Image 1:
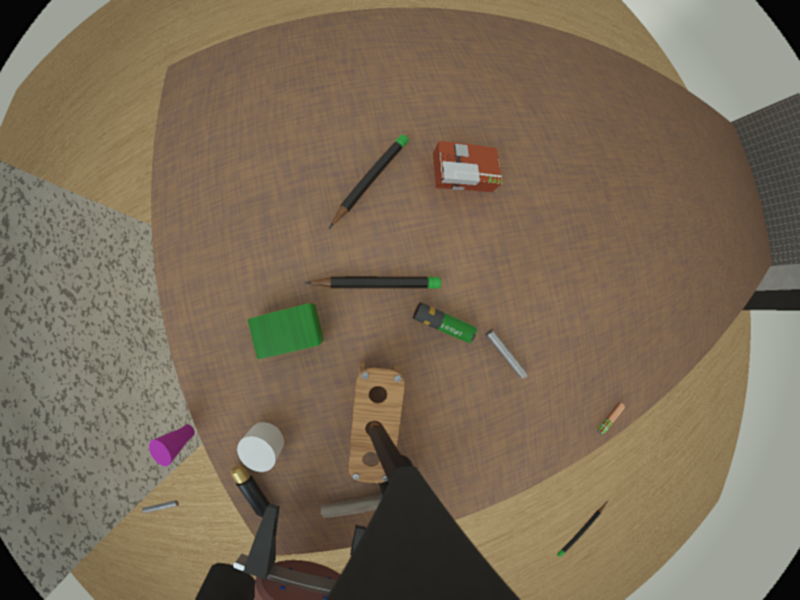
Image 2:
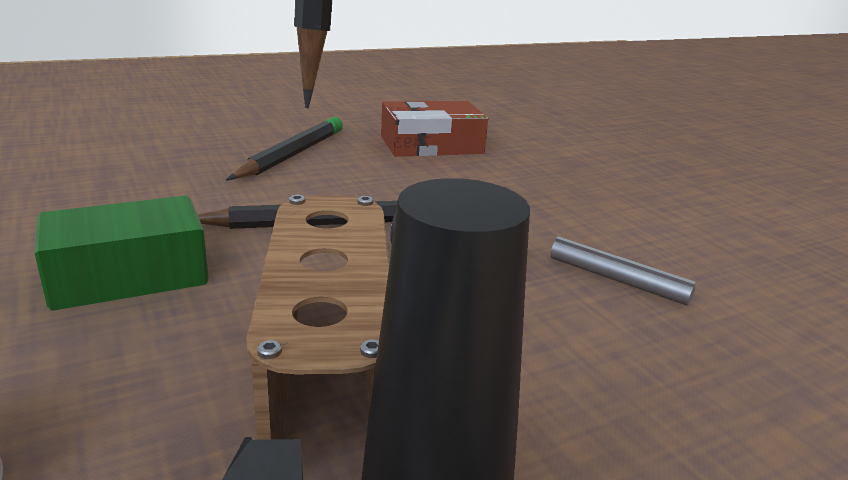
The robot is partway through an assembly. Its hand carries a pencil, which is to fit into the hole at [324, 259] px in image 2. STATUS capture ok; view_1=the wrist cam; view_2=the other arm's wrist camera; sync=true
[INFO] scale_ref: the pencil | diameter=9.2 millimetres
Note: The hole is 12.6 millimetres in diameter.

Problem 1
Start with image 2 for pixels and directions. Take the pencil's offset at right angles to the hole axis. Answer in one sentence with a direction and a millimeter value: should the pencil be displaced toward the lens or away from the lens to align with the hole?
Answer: It should be displaced 19.9 mm toward the lens.
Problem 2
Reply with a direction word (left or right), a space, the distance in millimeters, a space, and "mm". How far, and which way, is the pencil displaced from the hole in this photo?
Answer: left 3.9 mm
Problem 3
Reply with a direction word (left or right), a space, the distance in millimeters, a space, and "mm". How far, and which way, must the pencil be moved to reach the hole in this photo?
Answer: right 3.9 mm
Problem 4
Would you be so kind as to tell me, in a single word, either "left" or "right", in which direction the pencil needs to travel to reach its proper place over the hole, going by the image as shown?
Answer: right
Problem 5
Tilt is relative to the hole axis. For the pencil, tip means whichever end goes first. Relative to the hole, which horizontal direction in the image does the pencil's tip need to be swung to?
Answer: Right
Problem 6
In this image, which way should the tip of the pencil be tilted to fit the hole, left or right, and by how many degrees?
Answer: Right, 5 degrees
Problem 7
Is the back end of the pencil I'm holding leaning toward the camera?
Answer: No.
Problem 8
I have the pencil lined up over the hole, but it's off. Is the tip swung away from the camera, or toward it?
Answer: Toward the camera.
